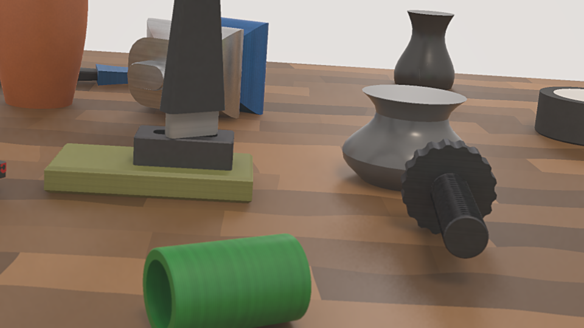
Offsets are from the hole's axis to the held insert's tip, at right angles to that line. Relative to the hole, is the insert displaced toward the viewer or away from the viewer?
Toward the viewer
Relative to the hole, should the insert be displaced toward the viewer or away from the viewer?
Away from the viewer
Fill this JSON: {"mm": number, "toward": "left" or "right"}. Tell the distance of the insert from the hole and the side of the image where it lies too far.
{"mm": 1.7, "toward": "right"}
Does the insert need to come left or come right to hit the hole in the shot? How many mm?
Left, 1.7 mm
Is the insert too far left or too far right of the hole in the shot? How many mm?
Right, 1.7 mm
